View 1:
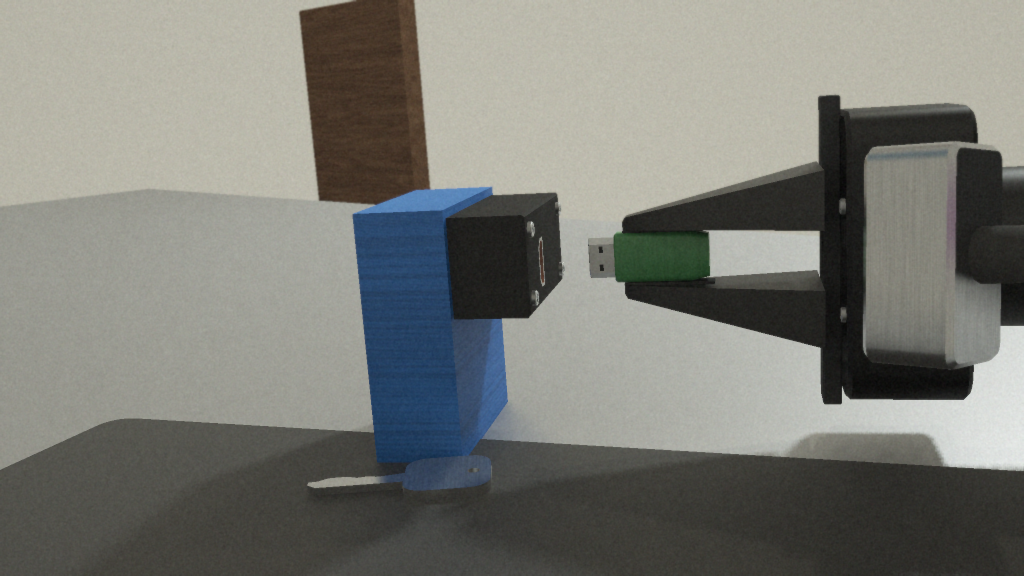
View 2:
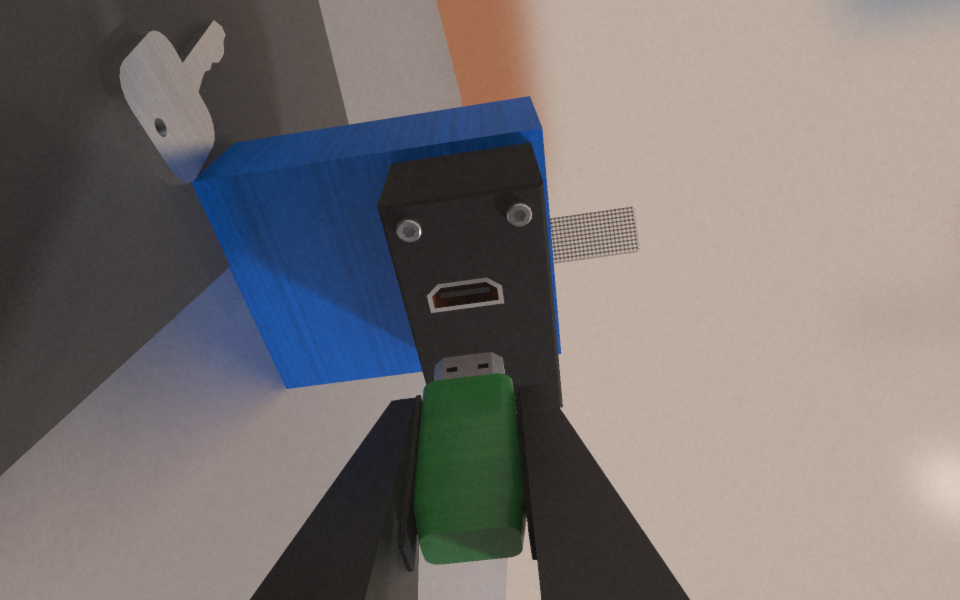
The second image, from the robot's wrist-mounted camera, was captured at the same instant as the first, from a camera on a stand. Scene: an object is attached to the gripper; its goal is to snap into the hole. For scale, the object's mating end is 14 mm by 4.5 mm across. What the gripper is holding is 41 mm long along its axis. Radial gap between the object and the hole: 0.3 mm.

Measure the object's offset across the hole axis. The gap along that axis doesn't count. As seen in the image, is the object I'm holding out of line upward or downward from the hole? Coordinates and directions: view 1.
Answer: upward

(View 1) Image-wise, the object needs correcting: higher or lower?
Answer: Lower

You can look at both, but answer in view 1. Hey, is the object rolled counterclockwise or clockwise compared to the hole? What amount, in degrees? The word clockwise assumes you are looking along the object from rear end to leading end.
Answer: 1° clockwise

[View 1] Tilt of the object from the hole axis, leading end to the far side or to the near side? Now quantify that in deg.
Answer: 0°

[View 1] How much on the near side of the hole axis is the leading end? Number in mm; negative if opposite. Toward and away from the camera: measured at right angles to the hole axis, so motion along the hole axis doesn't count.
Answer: -6.4

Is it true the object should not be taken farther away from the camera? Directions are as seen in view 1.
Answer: Yes
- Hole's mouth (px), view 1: (541, 262)
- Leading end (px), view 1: (589, 258)
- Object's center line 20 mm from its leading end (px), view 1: (647, 255)
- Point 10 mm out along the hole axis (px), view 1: (570, 261)
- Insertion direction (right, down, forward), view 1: [-0.98, 0.02, 0.21]
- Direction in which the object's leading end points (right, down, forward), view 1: [-0.98, 0.03, 0.21]
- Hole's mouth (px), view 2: (464, 294)
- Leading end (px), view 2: (468, 362)
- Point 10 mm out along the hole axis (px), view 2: (464, 320)
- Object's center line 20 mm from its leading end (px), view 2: (469, 436)
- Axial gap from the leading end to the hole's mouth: 15.8 mm
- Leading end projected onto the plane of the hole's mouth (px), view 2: (468, 318)
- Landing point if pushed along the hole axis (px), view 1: (544, 259)

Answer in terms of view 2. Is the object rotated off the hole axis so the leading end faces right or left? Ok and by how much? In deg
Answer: 0°

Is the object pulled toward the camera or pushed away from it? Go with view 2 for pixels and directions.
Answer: pushed

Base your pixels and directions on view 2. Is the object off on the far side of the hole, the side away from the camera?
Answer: Yes
